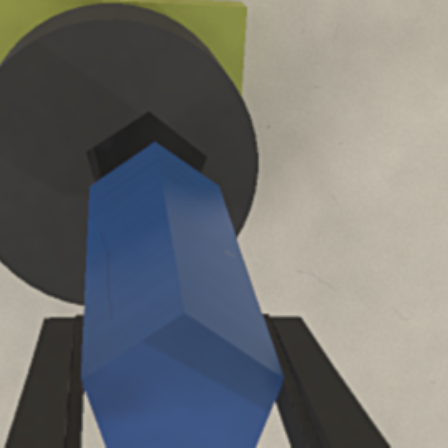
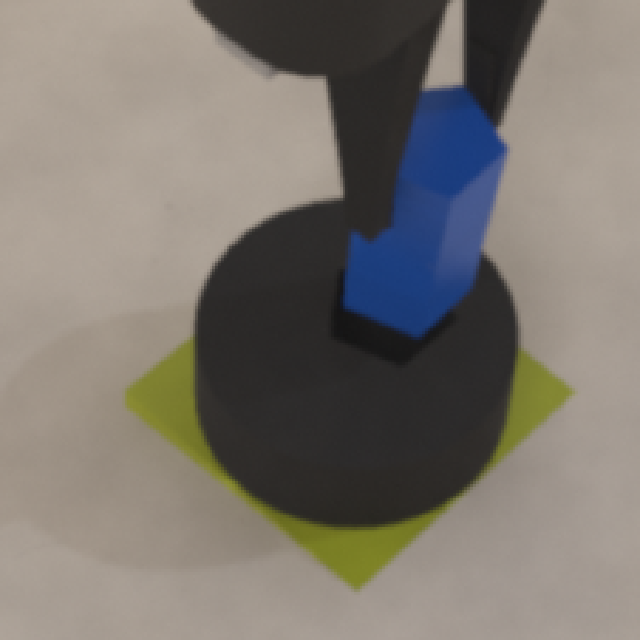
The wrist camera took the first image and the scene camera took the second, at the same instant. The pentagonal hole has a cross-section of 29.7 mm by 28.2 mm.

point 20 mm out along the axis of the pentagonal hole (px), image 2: (394, 258)
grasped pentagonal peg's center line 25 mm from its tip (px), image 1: (164, 277)
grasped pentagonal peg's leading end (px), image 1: (154, 205)

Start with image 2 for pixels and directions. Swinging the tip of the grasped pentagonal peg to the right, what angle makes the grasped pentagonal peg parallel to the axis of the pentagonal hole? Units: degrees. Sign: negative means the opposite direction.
+3.7

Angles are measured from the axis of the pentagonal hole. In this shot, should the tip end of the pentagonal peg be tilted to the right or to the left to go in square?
It should be tilted to the right.
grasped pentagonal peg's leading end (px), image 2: (402, 279)
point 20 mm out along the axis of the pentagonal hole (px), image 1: (151, 212)
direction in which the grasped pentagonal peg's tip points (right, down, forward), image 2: [-0.14, 0.55, 0.82]
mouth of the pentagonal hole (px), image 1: (145, 173)
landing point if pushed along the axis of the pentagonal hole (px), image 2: (399, 312)

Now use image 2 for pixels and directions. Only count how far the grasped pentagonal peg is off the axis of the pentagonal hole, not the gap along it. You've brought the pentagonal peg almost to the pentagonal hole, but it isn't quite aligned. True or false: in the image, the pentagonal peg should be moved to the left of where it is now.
True
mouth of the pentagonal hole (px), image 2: (389, 309)

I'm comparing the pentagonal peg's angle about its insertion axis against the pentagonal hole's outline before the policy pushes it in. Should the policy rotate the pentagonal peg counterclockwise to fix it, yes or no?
No.
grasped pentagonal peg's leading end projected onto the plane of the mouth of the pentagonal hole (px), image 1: (150, 181)

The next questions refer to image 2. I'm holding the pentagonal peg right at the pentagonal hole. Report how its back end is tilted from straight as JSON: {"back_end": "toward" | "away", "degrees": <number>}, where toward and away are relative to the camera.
{"back_end": "toward", "degrees": 2.5}
